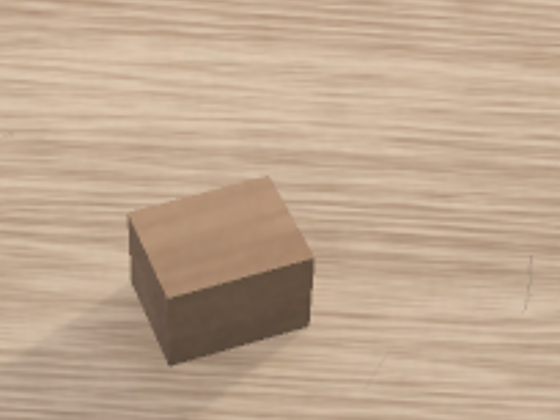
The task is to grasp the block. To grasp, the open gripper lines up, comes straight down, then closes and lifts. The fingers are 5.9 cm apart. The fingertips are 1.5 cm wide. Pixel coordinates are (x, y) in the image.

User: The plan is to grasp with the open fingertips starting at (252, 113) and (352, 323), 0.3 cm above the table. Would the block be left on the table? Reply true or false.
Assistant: true
